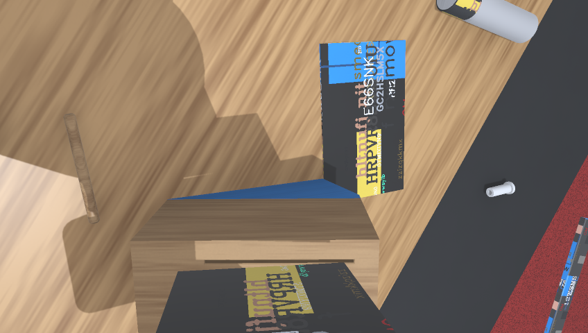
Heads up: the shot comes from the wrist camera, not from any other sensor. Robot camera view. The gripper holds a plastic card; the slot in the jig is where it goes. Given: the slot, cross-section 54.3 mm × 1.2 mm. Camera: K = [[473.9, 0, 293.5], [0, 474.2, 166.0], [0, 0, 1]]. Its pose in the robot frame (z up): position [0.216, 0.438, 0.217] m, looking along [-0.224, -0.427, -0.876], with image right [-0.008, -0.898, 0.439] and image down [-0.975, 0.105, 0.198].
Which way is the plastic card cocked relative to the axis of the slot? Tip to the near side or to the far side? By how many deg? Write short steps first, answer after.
Tip at (262, 267)
30 mm back along its center line: (269, 304)
If it were straight, that would be at (254, 317)
The difference has a component of 13.2 px to the near side
At about 3.44 px/mm, that's 13.2 / 3.44 = 3.8 mm
Its rear end leans asin(3.8 / 30) = 7° that way, so its tip points to the far side
Answer: 7 degrees to the far side
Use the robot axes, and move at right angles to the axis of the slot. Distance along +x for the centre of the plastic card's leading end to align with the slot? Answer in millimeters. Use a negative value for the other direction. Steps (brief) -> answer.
Move right ≈ 5.4 mm, along [-0.13, -0.89, 0.44]
Move to the far side ≈ 5.1 mm, along [-0.99, 0.11, -0.06]
x: 5.4 × -0.13 + 5.1 × -0.99 = -5.8 mm
Answer: -5.8
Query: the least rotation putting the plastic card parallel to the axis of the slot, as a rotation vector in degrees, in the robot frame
[-7, -6, 3]
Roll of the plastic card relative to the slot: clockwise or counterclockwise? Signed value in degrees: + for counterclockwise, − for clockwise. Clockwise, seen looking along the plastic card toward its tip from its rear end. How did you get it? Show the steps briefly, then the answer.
Across its tip, its midline runs from (182, 272) to (339, 263)
Matched to the slot, that would run from (182, 272) to (339, 263)
So it's rolled about 0°
Answer: 0
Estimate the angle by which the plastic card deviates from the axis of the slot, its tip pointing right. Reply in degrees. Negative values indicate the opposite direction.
-6
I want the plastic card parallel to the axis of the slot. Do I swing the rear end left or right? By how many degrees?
6 degrees left
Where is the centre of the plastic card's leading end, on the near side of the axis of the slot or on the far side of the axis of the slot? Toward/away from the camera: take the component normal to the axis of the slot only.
Near side
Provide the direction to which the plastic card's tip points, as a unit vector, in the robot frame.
[-0.11, -0.32, -0.94]
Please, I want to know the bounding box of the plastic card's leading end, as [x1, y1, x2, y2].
[182, 262, 339, 273]
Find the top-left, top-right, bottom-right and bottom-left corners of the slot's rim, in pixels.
(207, 260), (350, 259), (350, 262), (207, 263)
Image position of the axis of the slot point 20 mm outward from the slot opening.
(277, 287)
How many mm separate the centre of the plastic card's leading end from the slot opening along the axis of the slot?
17.4 mm
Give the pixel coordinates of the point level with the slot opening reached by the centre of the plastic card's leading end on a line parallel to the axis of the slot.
(266, 247)
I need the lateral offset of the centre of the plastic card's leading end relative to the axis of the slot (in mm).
7.4
